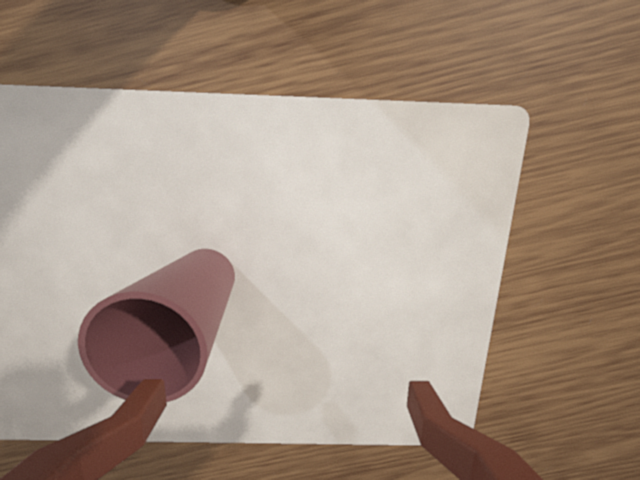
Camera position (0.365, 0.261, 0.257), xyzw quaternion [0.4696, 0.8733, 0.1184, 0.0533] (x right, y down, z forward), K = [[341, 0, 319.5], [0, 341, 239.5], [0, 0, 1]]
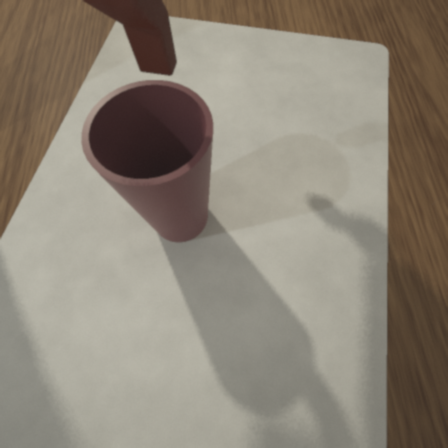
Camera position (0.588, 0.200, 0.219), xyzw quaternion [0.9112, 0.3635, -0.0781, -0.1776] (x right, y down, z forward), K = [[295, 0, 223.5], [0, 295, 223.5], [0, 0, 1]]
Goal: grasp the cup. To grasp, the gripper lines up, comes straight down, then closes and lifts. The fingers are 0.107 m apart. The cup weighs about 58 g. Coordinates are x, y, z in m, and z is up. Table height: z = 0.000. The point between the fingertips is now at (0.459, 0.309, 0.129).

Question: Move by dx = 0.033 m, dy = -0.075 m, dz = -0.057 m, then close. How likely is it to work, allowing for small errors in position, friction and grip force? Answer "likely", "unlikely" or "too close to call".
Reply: likely

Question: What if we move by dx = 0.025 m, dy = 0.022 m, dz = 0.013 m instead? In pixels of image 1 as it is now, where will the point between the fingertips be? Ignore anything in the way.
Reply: (298, 479)

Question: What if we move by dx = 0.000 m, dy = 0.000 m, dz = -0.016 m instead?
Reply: (289, 370)
